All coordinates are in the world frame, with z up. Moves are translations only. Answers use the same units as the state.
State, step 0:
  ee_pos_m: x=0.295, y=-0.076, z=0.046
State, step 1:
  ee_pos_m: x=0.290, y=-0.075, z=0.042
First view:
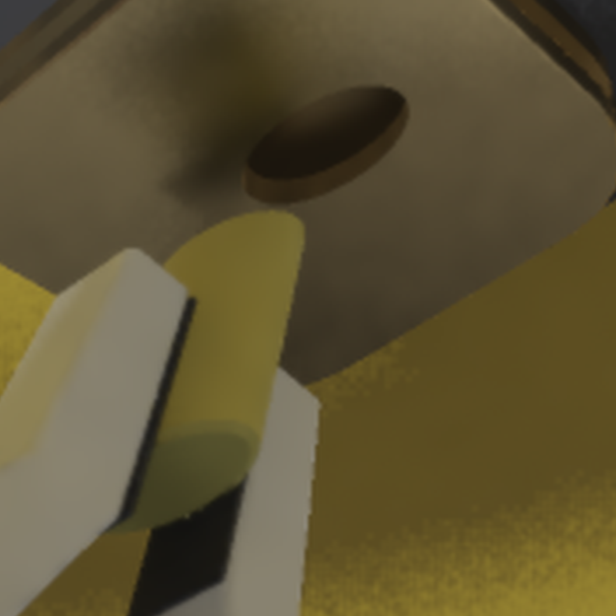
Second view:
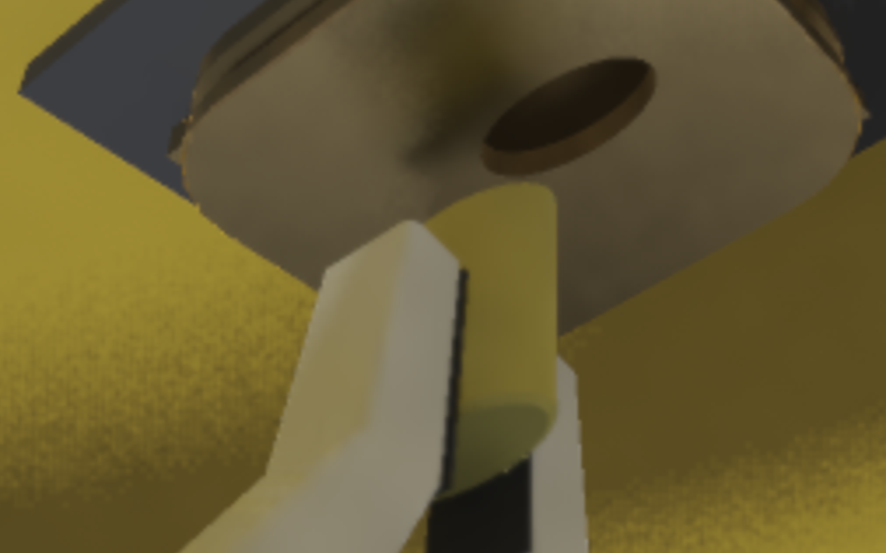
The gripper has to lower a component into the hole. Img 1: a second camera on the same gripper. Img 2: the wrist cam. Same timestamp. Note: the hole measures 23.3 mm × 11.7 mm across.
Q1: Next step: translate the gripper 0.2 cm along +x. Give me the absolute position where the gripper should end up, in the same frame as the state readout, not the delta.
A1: x=0.292, y=-0.075, z=0.042
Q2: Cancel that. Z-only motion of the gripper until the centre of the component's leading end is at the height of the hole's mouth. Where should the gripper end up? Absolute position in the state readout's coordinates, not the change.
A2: x=0.290, y=-0.075, z=0.032
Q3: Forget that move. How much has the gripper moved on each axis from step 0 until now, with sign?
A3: x=-0.005, y=0.001, z=-0.004
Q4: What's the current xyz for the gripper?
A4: x=0.290, y=-0.075, z=0.042
